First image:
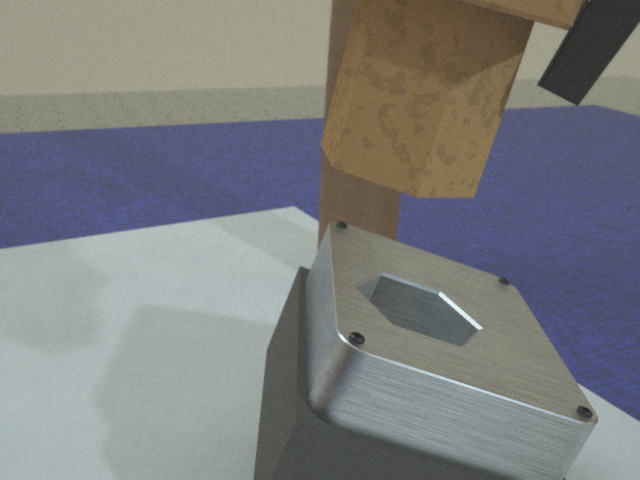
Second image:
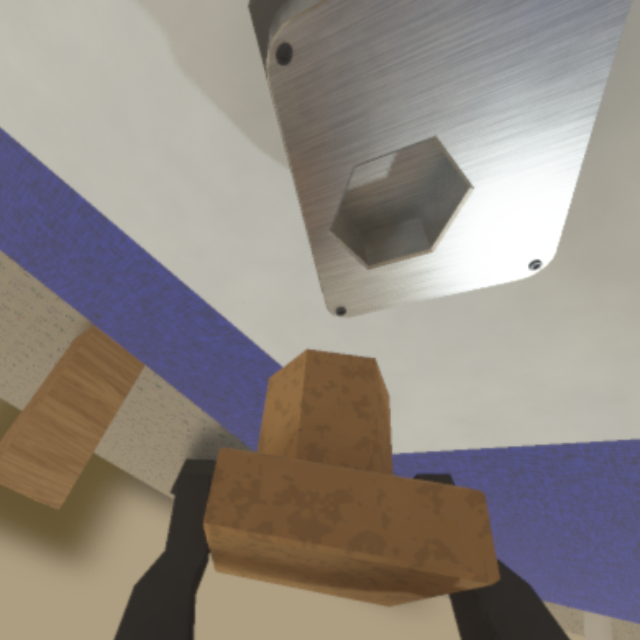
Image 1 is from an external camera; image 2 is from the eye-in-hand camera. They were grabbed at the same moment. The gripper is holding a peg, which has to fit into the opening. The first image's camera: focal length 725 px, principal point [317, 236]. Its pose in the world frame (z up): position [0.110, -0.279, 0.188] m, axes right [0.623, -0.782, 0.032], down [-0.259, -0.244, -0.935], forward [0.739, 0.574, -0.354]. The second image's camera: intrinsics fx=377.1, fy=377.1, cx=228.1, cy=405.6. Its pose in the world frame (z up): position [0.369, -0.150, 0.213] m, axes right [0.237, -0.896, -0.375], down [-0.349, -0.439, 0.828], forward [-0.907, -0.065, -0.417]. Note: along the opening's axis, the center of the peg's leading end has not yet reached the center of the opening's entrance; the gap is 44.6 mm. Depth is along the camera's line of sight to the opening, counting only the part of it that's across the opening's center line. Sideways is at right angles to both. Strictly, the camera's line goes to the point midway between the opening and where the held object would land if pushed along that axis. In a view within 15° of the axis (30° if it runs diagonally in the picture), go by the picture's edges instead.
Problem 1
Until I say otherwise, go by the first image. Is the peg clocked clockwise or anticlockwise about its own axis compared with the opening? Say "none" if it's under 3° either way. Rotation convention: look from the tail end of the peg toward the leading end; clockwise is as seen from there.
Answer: Clockwise
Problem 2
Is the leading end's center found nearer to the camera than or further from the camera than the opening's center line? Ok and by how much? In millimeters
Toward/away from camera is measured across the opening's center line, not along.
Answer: Nearer, 35.5 mm
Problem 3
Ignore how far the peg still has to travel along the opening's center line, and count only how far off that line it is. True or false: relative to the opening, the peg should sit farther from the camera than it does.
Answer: True
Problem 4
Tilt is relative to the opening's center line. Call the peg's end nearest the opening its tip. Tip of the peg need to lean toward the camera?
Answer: Yes
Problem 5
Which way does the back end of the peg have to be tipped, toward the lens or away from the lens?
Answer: Away from the lens
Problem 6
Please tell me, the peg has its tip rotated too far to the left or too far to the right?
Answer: Too far to the right.
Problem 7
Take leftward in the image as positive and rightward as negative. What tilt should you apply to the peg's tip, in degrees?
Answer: 6°
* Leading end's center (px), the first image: [394, 169]
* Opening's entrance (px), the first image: [418, 306]
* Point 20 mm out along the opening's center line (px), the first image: [444, 251]
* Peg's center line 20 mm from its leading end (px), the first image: [418, 92]
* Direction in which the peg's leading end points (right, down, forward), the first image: [-0.25, 0.91, 0.34]
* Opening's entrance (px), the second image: [396, 212]
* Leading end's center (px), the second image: [328, 386]
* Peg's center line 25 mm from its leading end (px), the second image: [324, 451]
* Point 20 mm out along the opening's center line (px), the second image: [407, 248]
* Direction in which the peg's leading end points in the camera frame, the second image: [0.18, -0.83, 0.52]
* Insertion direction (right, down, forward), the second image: [0.09, -0.82, 0.56]
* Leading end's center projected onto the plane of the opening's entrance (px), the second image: [321, 301]
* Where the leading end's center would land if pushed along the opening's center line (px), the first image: [331, 319]
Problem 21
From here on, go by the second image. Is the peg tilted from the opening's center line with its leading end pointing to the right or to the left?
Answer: Right
